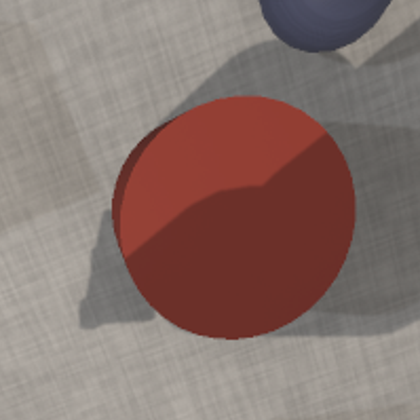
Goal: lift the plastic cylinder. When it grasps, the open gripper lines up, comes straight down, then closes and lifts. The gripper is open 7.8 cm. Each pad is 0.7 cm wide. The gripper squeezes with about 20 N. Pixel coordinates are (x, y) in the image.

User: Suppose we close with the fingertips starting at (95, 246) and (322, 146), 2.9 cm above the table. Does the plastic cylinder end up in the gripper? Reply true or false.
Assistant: true
